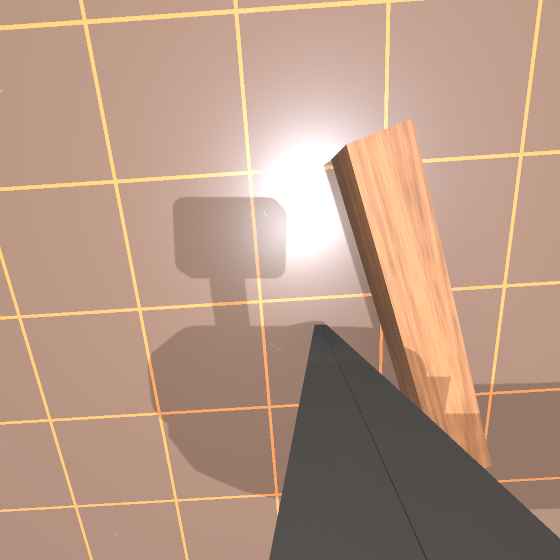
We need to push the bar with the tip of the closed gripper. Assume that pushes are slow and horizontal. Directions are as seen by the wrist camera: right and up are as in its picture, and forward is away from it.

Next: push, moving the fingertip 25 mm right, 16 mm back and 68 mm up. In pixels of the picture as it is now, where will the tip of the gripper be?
[387, 178]

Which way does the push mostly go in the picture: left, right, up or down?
up

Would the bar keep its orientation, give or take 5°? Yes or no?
No

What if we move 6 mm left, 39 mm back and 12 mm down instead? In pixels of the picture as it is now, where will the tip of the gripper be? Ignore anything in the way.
[316, 397]

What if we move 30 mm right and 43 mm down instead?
[382, 429]

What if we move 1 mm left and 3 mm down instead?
[317, 344]

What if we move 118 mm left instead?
[64, 336]
